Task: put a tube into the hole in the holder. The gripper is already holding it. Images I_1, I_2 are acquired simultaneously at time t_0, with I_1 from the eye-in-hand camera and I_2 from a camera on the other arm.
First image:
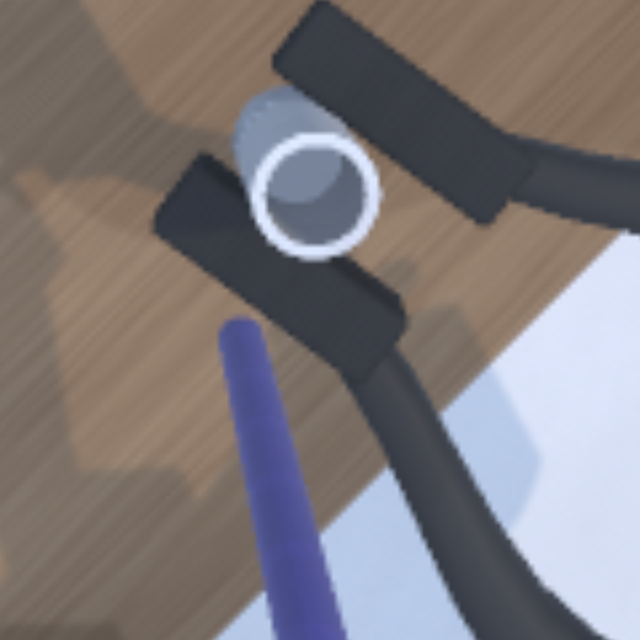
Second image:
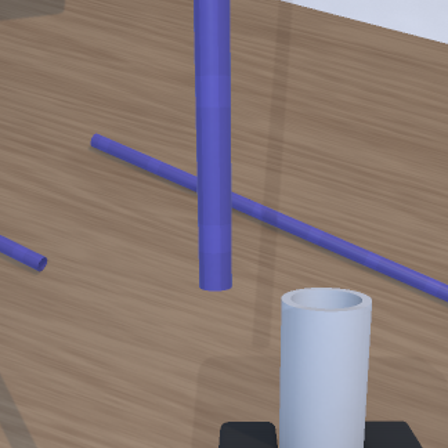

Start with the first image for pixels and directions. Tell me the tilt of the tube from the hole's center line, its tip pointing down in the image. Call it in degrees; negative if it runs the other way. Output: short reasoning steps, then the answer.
Tip at (240, 338)
50 mm back along its center line: (268, 457)
If it were straight, that would be at (268, 457)
The difference has a component of 0.0 px down in the image
At about 11.32 px/mm, that's 0.0 / 11.32 = 0.0 mm
Its rear end leans asin(0.0 / 50) = 0° that way
Answer: 0

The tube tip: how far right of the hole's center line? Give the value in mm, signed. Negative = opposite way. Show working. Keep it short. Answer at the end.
Tip at (240, 338), hole at (315, 195)
Gap along the axis ≈ 2.6 mm
Pushed straight in, it lands at (239, 333)
Its miss has a component of 71.8 px left
Scale that way ≈ 9.58 px/mm
Offset = 71.8 / 9.58 = 7.5 mm
Answer: -7.5

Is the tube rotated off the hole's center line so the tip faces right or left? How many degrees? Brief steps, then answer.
Tip at (240, 338)
50 mm back along its center line: (268, 457)
If it were straight, that would be at (268, 457)
The difference has a component of 0.0 px right
At about 11.76 px/mm, that's 0.0 / 11.76 = 0.0 mm
Its rear end leans asin(0.0 / 50) = 0° that way
Answer: 0°

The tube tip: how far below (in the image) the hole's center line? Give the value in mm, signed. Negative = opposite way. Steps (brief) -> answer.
Tip at (240, 338), hole at (315, 195)
Gap along the axis ≈ 2.6 mm
Pushed straight in, it lands at (239, 333)
Its miss has a component of 138.7 px down in the image
Scale that way ≈ 9.4 px/mm
Offset = 138.7 / 9.4 = 14.8 mm
Answer: 14.8
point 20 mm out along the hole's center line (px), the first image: (331, 226)
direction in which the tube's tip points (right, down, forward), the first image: [0.07, -0.24, 0.97]
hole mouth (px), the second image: (326, 298)
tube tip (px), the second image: (215, 286)
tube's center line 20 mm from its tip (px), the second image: (213, 144)
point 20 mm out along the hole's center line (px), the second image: (331, 161)
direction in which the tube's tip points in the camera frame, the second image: [0.01, 0.96, 0.29]
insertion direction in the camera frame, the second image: [0.01, 0.96, 0.29]
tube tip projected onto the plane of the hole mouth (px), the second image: (215, 303)

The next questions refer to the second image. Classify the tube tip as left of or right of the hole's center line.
left

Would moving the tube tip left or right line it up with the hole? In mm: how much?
right, 16.2 mm
